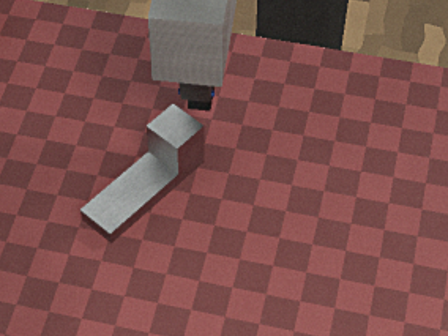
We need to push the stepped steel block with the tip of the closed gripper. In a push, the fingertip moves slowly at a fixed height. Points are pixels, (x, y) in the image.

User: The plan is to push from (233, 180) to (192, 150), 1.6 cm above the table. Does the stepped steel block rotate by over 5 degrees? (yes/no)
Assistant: yes
